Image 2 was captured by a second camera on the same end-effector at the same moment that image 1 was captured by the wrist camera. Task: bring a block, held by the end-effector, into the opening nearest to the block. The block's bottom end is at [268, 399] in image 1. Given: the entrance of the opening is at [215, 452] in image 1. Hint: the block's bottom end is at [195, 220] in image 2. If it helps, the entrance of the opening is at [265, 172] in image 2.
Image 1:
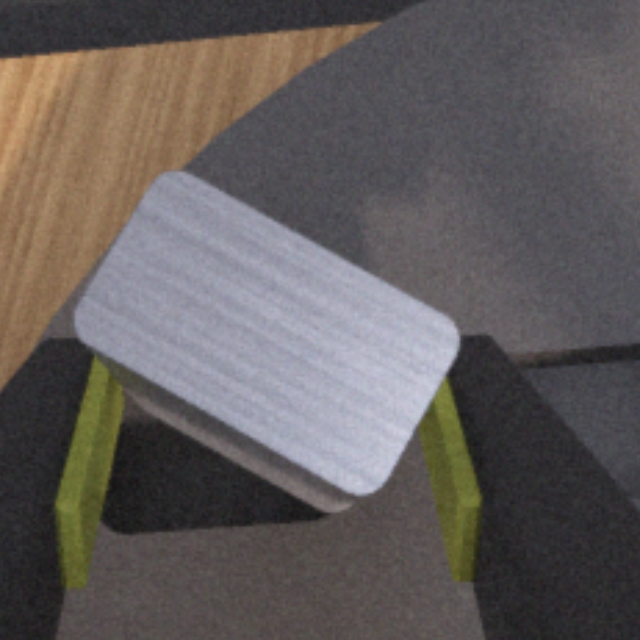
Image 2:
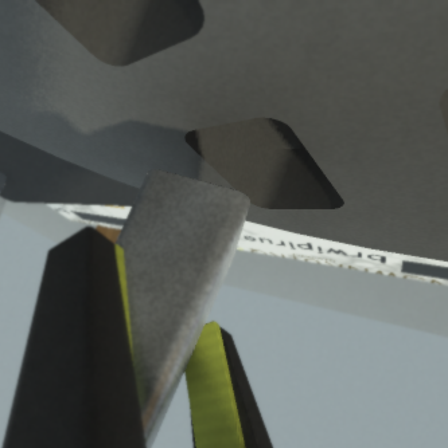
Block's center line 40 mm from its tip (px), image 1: [267, 338]
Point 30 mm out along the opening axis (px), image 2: [203, 335]
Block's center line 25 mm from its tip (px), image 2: [136, 356]
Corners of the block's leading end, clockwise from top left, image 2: [145, 165], [253, 194], [232, 261], [159, 237]
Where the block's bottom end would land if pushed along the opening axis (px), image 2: [222, 150]
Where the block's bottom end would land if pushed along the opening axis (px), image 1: [279, 413]
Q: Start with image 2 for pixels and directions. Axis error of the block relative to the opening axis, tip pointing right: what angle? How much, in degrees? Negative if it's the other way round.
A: 3
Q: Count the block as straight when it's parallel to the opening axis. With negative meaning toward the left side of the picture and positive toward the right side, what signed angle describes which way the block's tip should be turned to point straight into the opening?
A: -3°
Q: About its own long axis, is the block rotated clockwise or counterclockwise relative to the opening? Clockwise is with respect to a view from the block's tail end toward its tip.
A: Clockwise
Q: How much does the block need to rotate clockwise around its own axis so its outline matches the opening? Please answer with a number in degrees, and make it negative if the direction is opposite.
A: -33
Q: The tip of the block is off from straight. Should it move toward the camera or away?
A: toward
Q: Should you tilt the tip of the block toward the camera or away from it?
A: toward
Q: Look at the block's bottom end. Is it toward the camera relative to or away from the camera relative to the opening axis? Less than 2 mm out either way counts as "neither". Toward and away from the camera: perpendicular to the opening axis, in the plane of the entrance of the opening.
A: Toward
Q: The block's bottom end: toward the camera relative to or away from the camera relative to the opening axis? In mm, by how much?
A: Toward, 3.8 mm
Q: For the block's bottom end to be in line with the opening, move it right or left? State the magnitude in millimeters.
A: Right, 8.0 mm
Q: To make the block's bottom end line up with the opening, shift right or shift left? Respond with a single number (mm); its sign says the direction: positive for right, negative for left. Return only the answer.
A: 8.0
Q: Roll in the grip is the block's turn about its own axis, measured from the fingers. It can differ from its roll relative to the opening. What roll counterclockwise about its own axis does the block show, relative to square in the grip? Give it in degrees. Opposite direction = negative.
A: -30
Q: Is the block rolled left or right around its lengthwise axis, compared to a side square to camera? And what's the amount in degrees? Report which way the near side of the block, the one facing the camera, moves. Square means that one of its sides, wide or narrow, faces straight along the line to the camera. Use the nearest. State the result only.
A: Left, 9 degrees
